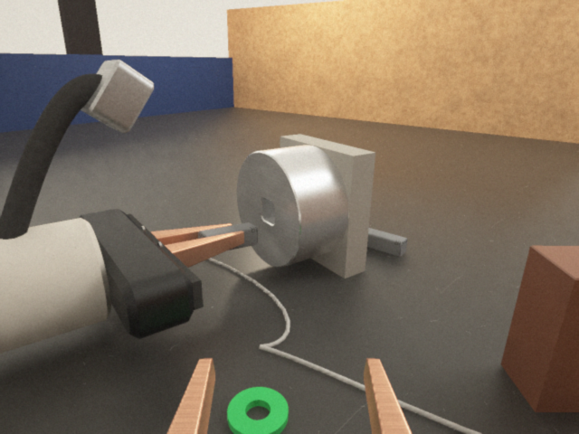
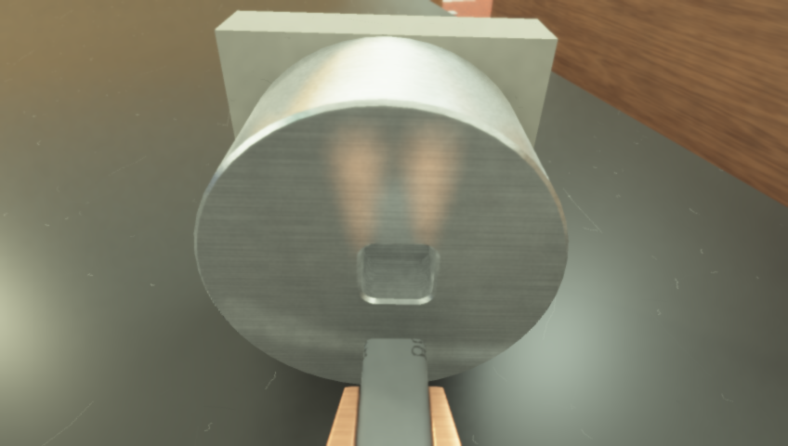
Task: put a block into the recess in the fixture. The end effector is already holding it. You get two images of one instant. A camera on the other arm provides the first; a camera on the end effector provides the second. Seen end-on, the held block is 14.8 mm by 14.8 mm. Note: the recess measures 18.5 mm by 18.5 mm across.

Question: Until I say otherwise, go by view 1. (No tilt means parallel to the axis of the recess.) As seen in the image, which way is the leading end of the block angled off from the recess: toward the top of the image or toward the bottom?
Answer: bottom

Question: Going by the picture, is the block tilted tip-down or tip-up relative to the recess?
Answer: tip-down

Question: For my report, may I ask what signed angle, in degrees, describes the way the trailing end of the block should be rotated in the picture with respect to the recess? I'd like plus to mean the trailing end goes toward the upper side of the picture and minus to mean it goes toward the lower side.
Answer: -3°

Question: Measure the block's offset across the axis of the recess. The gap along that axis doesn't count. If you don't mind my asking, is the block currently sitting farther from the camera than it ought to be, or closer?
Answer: farther

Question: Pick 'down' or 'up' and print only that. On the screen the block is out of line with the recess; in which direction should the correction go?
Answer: up

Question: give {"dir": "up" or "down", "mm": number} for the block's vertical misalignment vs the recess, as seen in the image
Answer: {"dir": "down", "mm": 14.2}
